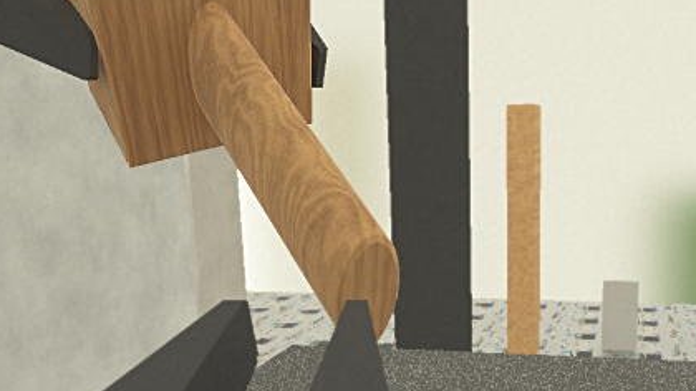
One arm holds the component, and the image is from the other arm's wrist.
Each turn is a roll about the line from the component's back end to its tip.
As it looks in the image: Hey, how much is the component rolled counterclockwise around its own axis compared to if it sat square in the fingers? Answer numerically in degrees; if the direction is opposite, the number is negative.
16
